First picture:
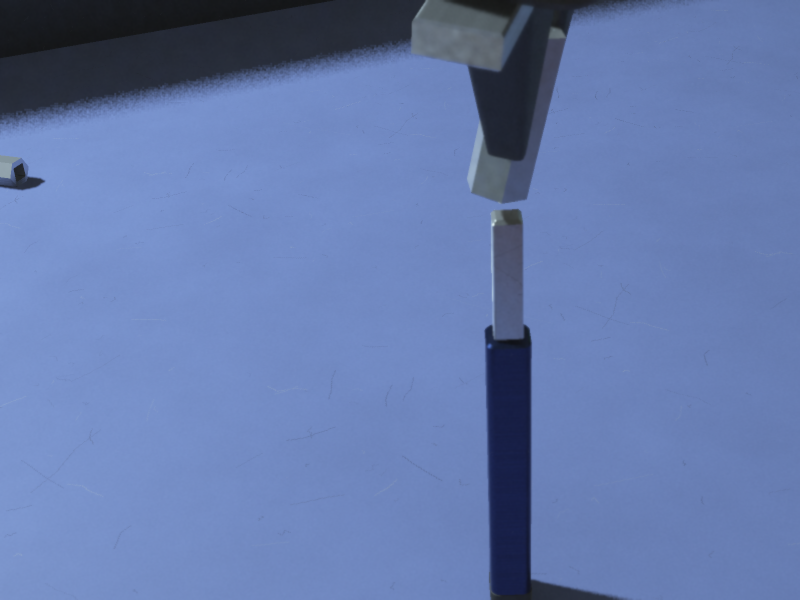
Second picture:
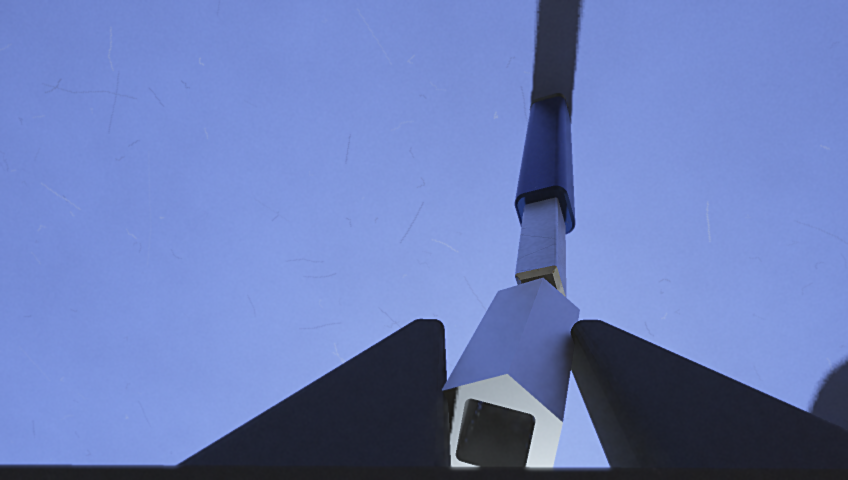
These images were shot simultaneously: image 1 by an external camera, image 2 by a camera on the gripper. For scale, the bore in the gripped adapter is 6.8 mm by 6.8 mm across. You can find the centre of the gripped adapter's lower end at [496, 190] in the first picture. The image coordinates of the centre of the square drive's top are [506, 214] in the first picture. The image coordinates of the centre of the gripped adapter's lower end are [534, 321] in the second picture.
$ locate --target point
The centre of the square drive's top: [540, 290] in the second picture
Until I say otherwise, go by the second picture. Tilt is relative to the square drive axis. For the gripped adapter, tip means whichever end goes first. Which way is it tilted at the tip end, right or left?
right
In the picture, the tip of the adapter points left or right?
right
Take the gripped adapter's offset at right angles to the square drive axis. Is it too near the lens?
No
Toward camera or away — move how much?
2 mm toward the camera.
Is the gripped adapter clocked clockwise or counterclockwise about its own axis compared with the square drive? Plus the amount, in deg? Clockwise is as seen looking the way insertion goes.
Clockwise, 25 degrees
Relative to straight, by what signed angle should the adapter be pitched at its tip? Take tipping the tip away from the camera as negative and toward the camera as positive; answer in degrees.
+12°
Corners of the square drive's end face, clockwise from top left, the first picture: [493, 209], [518, 208], [520, 219], [494, 220]
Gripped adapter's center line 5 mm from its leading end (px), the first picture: [501, 168]
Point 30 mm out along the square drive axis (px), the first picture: [505, 75]
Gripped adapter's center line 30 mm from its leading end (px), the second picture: [501, 417]
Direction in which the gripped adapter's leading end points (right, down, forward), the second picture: [0.25, -0.21, 0.94]
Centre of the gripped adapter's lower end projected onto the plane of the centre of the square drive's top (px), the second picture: [535, 304]
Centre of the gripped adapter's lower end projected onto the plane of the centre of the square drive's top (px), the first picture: [496, 212]
